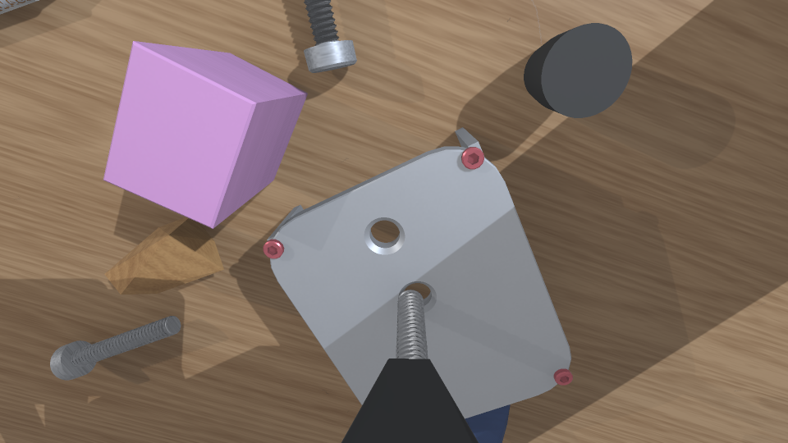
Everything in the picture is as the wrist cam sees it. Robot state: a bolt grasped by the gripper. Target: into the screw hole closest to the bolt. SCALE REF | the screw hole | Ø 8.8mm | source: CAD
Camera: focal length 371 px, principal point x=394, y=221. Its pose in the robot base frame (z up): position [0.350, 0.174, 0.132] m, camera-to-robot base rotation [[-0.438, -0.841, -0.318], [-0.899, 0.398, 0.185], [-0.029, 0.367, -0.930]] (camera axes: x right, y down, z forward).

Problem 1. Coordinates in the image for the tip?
x=410, y=300
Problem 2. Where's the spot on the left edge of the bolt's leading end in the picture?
x=398, y=300
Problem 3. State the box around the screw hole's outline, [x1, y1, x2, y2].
[403, 285, 432, 310]
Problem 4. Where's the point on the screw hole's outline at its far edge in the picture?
x=418, y=310
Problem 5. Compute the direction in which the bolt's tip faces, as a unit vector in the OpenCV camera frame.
[0.03, -0.37, 0.93]
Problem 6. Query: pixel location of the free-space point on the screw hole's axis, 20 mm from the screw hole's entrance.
x=419, y=341
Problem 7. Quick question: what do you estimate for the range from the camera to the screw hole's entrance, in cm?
11.6 cm
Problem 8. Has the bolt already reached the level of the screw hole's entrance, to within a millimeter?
Yes
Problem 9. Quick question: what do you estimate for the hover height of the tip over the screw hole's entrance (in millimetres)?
0.2
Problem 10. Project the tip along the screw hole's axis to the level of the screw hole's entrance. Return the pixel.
x=410, y=299
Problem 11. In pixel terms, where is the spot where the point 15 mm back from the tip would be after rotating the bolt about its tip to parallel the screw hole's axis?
x=411, y=331
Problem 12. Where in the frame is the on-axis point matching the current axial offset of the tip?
x=417, y=298
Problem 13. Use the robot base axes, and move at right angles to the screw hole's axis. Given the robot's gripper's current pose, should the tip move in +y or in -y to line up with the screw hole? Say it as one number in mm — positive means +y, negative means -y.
-2.2
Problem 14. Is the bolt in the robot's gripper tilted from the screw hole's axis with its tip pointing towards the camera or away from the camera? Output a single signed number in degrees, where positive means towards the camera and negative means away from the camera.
0
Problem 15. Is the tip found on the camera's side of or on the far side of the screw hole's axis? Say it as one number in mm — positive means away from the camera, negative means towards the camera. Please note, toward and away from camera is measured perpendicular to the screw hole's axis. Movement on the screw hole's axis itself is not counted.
0.6
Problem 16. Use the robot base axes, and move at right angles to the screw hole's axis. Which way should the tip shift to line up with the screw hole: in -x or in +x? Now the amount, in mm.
0.3 mm -x
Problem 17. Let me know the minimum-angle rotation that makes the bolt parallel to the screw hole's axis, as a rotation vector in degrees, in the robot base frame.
[0, 0, 0]
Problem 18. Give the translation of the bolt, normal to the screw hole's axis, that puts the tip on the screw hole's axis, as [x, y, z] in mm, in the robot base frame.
[-0.3, -2.2, 0.0]
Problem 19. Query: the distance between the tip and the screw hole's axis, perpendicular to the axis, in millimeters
2.2
